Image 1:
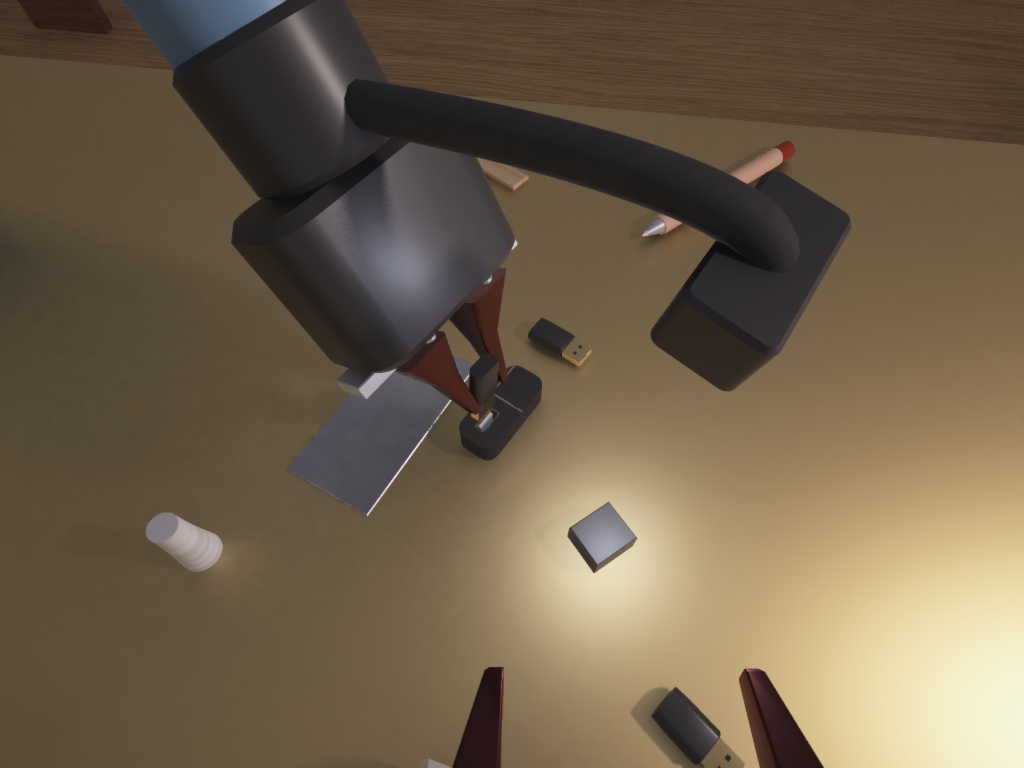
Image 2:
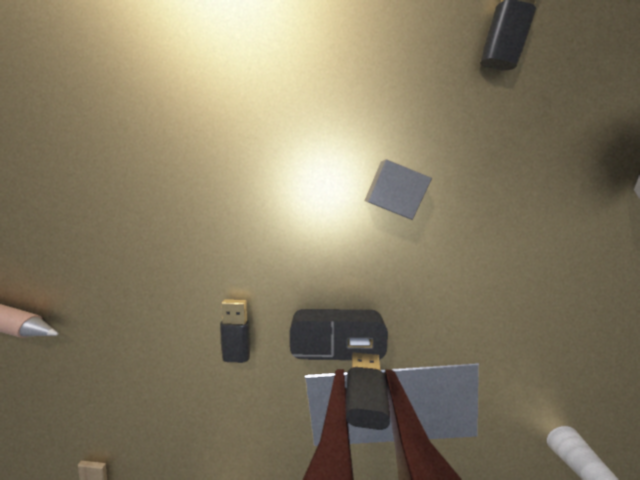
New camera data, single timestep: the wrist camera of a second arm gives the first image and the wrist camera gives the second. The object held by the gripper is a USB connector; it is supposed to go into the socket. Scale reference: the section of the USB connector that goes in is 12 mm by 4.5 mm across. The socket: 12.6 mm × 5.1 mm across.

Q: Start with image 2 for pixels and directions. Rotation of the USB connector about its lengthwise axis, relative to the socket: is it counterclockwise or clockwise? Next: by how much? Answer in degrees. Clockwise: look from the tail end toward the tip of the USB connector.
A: Clockwise, 1 deg
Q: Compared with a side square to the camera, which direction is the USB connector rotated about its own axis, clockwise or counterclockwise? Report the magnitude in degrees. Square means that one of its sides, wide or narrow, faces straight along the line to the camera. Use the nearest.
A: Clockwise, 5 deg
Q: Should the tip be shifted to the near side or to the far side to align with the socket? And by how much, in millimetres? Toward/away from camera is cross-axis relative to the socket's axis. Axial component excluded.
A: Near side, 1.5 mm
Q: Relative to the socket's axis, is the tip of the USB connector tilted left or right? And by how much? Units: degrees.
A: Right, 6 deg
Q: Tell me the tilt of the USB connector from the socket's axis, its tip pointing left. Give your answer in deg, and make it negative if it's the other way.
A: -6
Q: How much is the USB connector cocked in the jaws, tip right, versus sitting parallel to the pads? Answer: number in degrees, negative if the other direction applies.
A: 8
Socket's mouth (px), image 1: (486, 419)
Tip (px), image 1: (482, 410)
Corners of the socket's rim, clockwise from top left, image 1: (490, 408), (498, 413), (483, 431), (474, 426)
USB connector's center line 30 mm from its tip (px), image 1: (483, 370)
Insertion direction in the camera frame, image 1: [-0.01, 0.53, 0.85]
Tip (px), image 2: (365, 357)
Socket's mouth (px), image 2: (360, 343)
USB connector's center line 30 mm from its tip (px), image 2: (367, 410)
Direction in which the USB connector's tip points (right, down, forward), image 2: [0.14, -0.20, 0.97]
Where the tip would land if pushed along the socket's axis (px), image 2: (362, 345)
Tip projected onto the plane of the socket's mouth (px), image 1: (483, 420)
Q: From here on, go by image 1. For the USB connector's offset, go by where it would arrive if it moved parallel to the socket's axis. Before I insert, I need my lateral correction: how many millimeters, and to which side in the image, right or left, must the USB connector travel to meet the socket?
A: 1.7 mm, right
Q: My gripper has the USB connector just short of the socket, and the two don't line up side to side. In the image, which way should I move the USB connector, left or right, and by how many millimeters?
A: Right, 1.7 mm
